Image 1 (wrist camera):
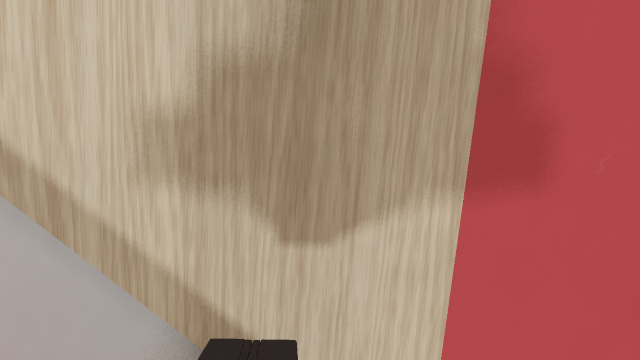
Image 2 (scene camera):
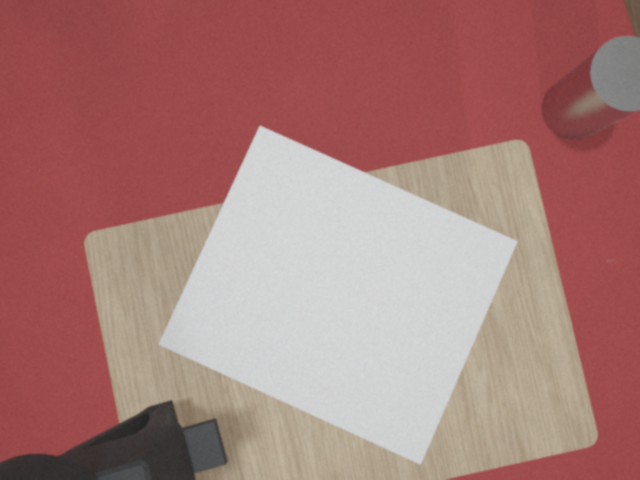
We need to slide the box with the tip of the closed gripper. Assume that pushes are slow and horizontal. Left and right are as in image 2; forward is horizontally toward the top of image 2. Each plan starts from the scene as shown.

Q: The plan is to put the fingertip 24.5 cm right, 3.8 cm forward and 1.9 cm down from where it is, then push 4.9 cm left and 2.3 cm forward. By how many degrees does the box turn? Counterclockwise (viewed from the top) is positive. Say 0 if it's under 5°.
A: 0

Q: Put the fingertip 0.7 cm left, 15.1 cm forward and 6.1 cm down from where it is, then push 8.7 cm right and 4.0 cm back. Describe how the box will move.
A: It slides along with almost no turn.
